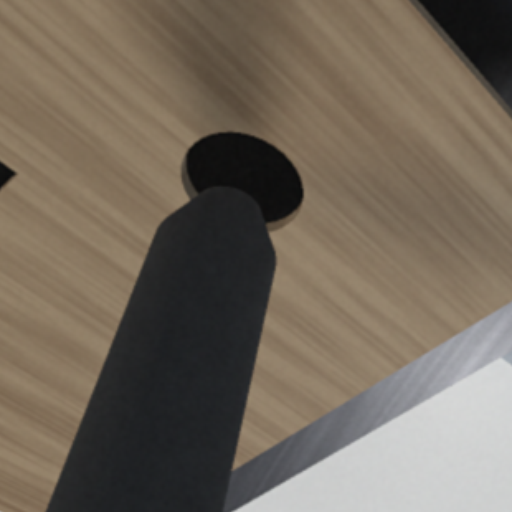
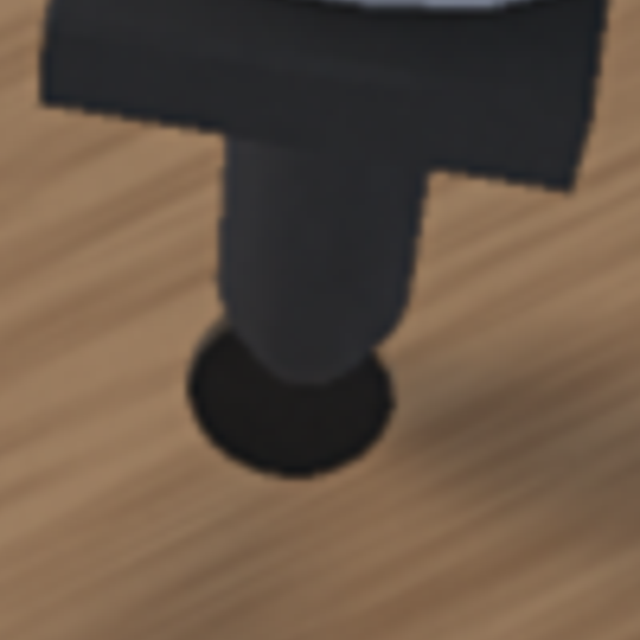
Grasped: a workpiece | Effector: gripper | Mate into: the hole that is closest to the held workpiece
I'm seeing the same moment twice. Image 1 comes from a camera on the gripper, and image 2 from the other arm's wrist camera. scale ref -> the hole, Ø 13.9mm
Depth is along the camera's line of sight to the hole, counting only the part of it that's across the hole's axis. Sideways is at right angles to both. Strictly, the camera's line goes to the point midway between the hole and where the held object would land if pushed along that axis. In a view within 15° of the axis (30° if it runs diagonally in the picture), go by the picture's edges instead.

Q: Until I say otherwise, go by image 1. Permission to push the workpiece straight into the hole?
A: Not yet. Tilt the workpiece's back end 3.5 deg left, pivoting on its tip. Then slide it straight in.
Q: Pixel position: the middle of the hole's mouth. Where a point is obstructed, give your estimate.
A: [243, 185]
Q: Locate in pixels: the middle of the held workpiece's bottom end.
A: [228, 214]
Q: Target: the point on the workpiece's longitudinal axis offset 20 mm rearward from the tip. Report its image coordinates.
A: [191, 336]
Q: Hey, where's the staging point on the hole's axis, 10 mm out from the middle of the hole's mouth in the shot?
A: [221, 235]
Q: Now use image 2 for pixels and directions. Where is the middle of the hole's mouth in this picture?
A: [292, 385]
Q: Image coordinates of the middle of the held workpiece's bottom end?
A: [308, 333]
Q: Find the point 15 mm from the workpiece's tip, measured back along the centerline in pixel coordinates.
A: [320, 219]
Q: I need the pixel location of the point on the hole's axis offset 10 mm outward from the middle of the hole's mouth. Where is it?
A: [302, 305]
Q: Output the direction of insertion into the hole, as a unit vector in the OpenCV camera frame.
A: [0.00, 0.37, 0.93]
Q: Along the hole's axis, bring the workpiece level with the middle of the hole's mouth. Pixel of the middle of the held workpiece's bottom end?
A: [301, 387]
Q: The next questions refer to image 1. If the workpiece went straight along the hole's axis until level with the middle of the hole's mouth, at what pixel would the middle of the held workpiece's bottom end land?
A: [242, 180]
